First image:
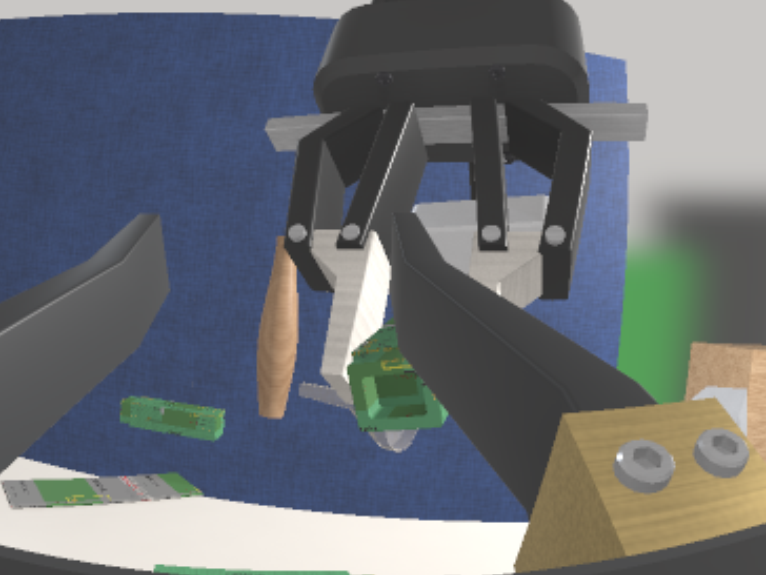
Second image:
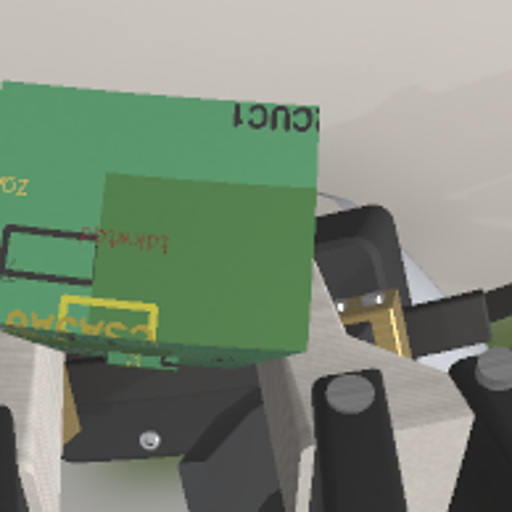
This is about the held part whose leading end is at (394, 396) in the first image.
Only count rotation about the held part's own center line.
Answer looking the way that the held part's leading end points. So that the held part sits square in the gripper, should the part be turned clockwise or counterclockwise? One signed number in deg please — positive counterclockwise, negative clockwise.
10
